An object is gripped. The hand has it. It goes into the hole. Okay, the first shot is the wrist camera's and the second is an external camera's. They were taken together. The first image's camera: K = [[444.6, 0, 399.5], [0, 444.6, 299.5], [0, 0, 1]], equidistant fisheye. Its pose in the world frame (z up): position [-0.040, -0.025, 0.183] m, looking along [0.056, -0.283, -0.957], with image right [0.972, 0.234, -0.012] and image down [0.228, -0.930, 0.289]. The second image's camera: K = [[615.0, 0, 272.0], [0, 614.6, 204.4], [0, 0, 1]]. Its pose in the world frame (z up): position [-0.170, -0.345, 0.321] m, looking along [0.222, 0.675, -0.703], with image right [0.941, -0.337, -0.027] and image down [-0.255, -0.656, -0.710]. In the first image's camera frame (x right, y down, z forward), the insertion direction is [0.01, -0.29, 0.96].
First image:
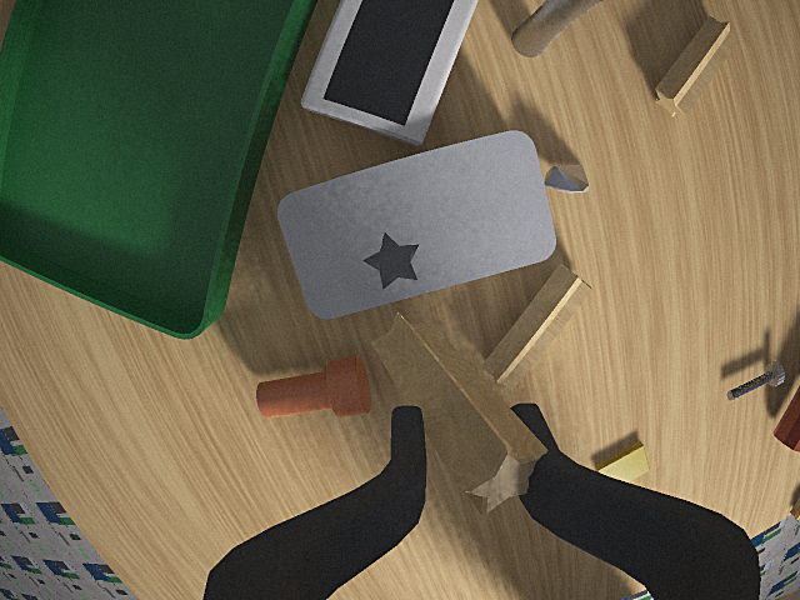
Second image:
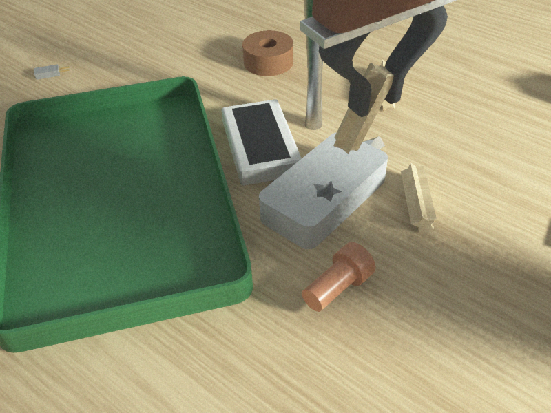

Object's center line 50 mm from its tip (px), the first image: (491, 460)
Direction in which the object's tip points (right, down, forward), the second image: [-0.32, 0.73, 0.60]
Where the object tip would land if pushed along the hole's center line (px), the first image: (403, 293)
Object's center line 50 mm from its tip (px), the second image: (377, 79)

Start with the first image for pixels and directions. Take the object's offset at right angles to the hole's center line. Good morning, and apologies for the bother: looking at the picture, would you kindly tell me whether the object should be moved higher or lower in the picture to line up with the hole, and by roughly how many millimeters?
Higher, by 12.0 mm

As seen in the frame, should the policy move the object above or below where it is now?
Above
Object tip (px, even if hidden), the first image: (402, 339)

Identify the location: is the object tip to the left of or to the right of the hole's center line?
Right

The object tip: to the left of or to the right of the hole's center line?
Right
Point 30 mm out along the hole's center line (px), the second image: (327, 158)
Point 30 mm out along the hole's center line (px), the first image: (390, 281)
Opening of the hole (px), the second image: (326, 190)
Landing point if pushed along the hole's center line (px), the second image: (340, 198)

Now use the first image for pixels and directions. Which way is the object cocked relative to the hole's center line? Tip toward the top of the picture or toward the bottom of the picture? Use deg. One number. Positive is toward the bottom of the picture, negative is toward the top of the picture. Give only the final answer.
-7

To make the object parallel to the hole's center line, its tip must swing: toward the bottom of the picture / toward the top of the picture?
Down
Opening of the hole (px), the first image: (393, 261)
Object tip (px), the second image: (344, 146)

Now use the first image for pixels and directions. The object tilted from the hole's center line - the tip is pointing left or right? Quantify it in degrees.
Left, 20 degrees

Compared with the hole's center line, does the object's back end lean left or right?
Right
